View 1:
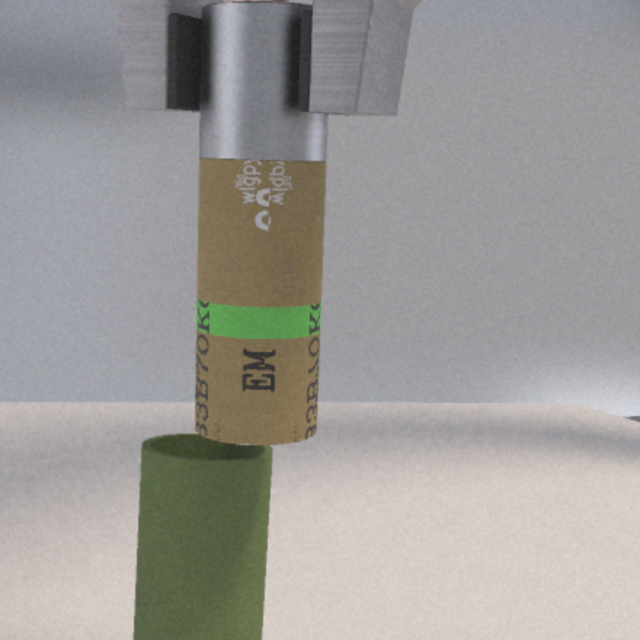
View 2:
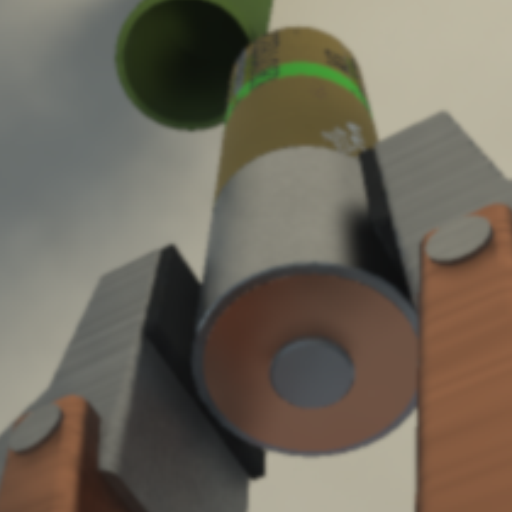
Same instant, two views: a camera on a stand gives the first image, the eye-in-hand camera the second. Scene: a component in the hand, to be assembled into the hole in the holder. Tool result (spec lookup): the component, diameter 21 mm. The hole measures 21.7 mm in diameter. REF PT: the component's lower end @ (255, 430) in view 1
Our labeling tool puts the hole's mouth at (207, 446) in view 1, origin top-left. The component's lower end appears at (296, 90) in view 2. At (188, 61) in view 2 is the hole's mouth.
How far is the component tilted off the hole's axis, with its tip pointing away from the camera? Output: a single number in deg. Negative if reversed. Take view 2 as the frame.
-3
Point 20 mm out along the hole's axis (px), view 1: (212, 340)
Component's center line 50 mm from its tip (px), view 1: (263, 134)
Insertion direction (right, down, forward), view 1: [-0.06, 0.99, 0.12]
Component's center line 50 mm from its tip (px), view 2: (305, 250)
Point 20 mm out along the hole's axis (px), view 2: (171, 97)
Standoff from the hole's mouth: 7 mm
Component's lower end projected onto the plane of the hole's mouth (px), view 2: (296, 78)
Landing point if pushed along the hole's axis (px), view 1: (253, 468)
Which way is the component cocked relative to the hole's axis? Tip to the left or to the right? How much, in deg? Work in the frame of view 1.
Right, 2°
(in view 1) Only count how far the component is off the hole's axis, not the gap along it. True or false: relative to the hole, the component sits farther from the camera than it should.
False
